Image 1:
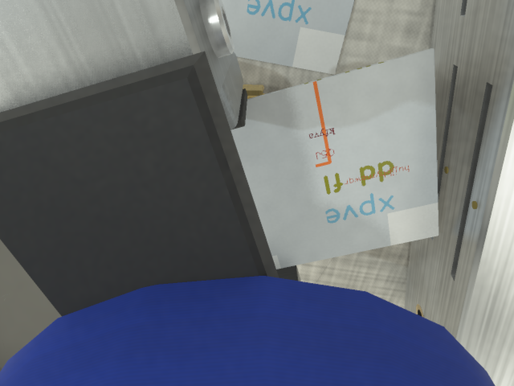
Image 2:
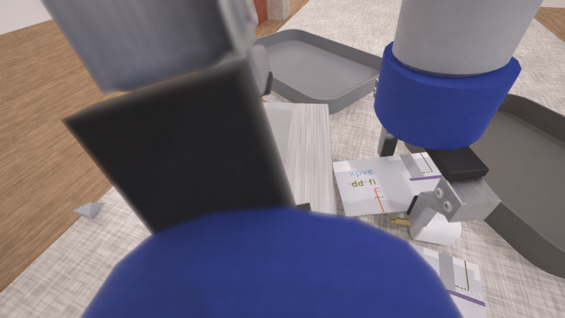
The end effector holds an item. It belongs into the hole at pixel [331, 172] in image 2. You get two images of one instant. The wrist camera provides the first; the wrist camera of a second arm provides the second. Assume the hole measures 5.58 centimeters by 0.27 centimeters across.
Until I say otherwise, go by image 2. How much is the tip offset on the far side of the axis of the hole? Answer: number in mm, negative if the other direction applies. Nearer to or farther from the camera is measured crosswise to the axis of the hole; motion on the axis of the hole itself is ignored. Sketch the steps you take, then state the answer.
Image 2: tip at [338, 186], hole at [331, 172]
Image 1: tip at [436, 154], hole at [468, 196]
Let g be the gap along the axis, d the offset away from image 2's camera, and s the offset downward in image 2
s ≈ 11.6 mm
In image 2 it looks 5.4 mm out along the axis: 0.99 g - 0.12 d = 5.4
In image 1 it looks 6.2 mm out along the axis: 0.92 g + 0.38 d + 0.04 s = 6.2
Solving: g = 5.6 mm, d = 1.5 mm
So: 1.5
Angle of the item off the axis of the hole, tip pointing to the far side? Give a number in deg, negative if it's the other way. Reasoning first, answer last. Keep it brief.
Tip at [338, 186]
50 mm back along its center line: [400, 180]
If it were straight, that would be at [402, 190]
The difference has a component of 0.5 px to the far side
At about 0.52 px/mm, that's 0.5 / 0.52 = 1.0 mm
Its rear end leans asin(1.0 / 50) = 1° that way, so its tip points to the near side
So: -1
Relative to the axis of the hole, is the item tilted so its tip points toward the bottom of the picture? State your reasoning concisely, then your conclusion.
Tip at [338, 186]
50 mm back along its center line: [400, 180]
If it were straight, that would be at [402, 190]
The difference has a component of 10.0 px toward the top of the picture
At about 1.27 px/mm, that's 10.0 / 1.27 = 7.9 mm
Its rear end leans asin(7.9 / 50) = 9° that way, so its tip points toward the bottom of the picture
So: Yes
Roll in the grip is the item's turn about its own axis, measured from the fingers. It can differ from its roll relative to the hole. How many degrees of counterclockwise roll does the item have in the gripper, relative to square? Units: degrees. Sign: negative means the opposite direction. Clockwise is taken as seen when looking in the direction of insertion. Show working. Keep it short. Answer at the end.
Across its tip, its midline runs from [332, 163] to [345, 215]
Square in the fingers, that would run from [332, 163] to [345, 215]
So it's rolled about 0°
So: 0
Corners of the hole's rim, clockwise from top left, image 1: [486, 82], [492, 85], [454, 281], [450, 274]
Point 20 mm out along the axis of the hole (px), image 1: [385, 201]
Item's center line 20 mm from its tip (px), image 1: [360, 172]
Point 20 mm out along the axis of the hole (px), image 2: [357, 173]
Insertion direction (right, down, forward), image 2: [-1.00, -0.04, 0.09]
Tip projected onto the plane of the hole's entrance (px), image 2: [331, 186]
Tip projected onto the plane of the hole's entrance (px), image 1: [459, 152]
